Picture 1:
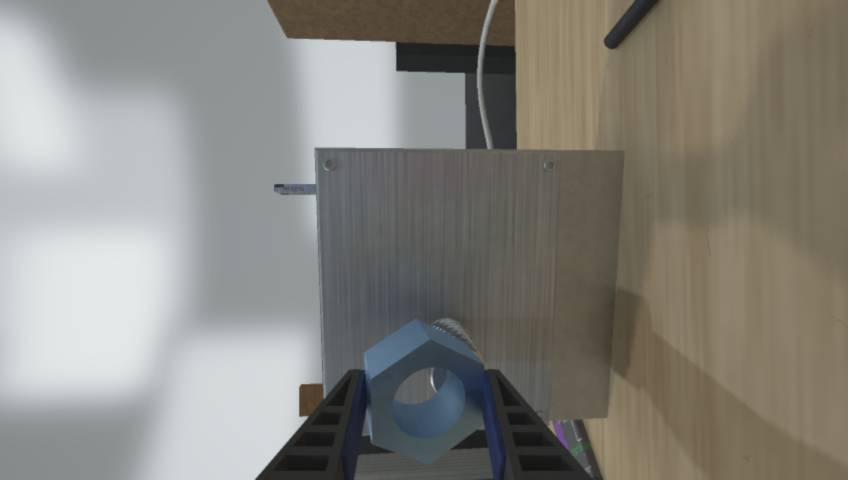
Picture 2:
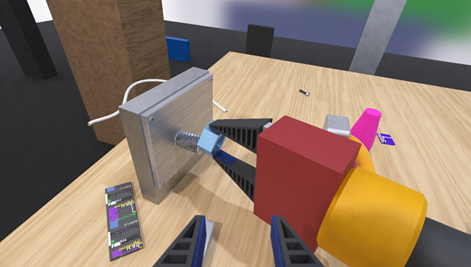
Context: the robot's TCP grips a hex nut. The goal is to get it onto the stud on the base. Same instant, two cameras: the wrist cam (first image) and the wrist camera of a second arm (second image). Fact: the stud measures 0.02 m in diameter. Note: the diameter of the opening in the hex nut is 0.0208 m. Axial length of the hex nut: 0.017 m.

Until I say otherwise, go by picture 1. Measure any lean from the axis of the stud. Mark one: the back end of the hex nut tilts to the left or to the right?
right
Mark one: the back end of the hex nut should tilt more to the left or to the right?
left
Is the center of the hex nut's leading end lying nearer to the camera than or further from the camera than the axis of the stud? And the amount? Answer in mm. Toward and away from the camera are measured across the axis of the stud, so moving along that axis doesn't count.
Nearer, 6 mm
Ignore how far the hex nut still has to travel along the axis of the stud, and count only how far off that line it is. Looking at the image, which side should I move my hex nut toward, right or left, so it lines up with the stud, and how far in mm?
Right, 14 mm
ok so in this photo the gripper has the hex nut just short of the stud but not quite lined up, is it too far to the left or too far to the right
too far to the left
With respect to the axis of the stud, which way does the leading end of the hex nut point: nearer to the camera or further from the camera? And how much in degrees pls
Nearer, 2.9 deg
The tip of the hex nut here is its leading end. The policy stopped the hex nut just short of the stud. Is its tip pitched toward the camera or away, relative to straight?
Its tip is pitched toward the camera.
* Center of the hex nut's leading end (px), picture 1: [415, 373]
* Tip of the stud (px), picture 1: [459, 376]
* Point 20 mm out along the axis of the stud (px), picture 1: [471, 411]
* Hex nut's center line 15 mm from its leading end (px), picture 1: [427, 399]
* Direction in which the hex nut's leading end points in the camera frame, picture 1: [-0.25, -0.13, 0.96]
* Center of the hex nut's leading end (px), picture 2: [206, 135]
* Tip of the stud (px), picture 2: [202, 146]
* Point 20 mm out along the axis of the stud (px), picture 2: [218, 152]
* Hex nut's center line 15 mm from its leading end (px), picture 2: [218, 141]
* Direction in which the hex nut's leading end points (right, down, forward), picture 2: [-0.87, -0.44, 0.20]
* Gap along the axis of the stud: 3 mm
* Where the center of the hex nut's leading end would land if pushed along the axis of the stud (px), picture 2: [203, 134]
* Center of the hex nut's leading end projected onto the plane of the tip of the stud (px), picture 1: [414, 369]
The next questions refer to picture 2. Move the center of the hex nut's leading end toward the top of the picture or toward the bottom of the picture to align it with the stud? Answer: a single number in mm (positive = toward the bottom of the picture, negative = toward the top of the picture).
13
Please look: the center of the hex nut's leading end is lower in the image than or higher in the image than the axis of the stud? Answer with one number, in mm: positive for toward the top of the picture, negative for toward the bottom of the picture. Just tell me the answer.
13
